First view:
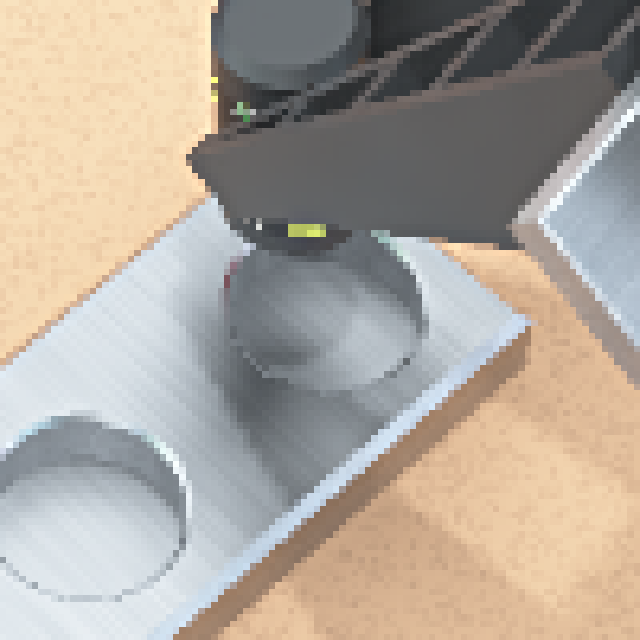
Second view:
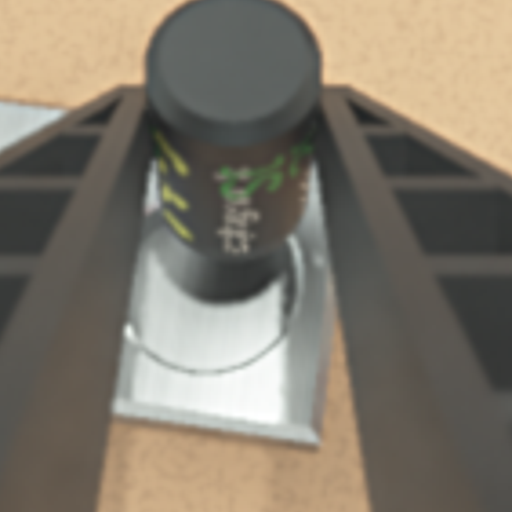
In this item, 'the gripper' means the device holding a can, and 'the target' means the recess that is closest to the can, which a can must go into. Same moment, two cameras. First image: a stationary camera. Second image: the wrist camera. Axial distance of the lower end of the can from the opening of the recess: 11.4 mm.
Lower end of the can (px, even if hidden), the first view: (296, 203)
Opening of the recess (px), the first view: (325, 302)
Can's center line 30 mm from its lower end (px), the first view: (291, 57)
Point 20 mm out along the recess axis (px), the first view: (334, 220)
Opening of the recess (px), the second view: (207, 277)
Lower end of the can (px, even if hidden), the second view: (233, 196)
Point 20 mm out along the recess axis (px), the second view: (200, 238)
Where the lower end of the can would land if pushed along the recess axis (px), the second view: (235, 220)
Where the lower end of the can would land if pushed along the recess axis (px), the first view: (291, 250)
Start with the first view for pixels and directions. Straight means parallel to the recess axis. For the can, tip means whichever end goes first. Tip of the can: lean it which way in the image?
Left
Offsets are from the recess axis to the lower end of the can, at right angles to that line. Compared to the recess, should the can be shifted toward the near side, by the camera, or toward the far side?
Toward the near side, 7.8 mm.
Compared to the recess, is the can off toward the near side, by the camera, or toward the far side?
Toward the far side, 7.8 mm.
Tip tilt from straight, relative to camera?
5° toward the camera.
